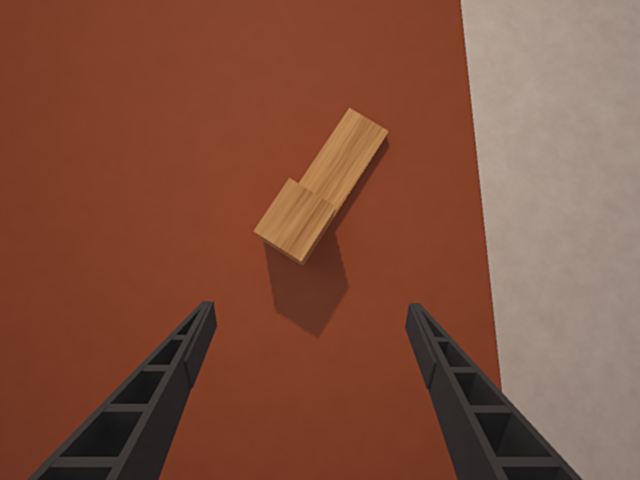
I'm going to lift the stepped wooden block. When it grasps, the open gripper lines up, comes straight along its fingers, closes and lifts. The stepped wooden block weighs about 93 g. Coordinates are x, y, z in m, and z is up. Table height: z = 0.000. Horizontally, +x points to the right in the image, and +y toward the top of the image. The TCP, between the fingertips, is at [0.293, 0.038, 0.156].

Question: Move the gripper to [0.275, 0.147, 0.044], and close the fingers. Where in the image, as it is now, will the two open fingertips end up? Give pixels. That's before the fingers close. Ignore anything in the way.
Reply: [240, 167] and [342, 169]

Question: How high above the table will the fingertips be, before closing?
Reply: 0.044 m

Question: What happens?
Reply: It slips out as the fingers close.

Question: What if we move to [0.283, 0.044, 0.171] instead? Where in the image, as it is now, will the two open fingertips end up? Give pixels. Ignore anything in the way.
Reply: [181, 302] and [393, 305]

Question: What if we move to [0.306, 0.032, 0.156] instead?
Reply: [246, 327] and [438, 329]

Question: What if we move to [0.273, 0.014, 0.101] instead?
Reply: [206, 349] and [348, 350]

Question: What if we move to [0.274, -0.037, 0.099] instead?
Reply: [206, 441] and [351, 441]

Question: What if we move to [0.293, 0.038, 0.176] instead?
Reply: [200, 317] and [421, 319]

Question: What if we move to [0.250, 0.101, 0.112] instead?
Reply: [169, 201] and [309, 203]

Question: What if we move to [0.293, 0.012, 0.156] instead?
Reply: [212, 378] and [409, 379]
